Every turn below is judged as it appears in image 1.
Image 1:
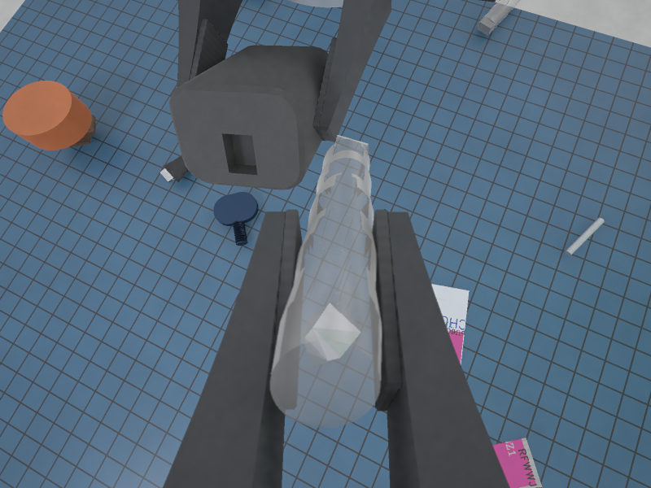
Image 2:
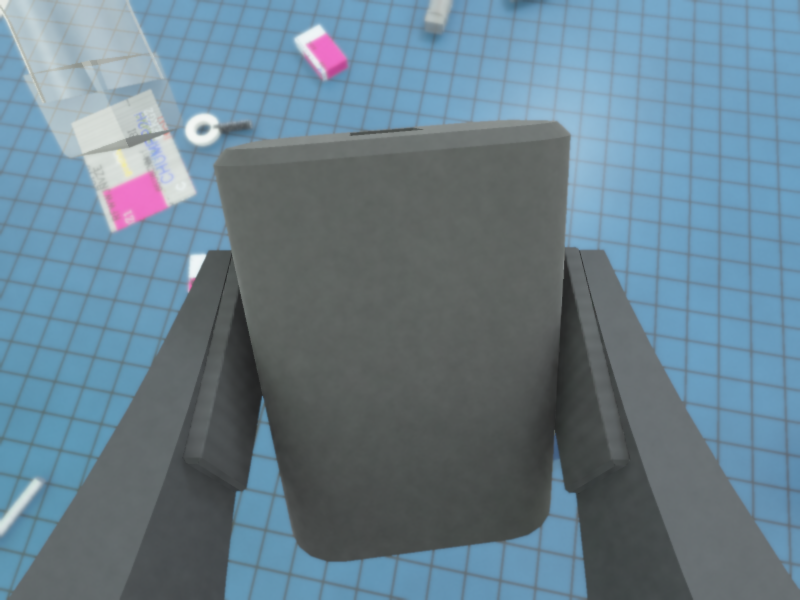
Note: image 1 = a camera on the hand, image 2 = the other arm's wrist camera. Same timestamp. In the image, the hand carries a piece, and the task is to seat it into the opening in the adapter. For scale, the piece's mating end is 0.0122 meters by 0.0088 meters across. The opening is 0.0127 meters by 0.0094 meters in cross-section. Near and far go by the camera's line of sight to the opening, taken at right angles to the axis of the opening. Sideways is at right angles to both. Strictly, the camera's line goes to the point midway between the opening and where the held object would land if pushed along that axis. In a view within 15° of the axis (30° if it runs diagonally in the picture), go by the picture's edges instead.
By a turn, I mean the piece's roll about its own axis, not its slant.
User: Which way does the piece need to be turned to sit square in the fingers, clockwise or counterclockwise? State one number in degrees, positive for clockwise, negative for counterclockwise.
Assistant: -15

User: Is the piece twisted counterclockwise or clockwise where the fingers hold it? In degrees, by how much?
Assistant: clockwise, 15 degrees
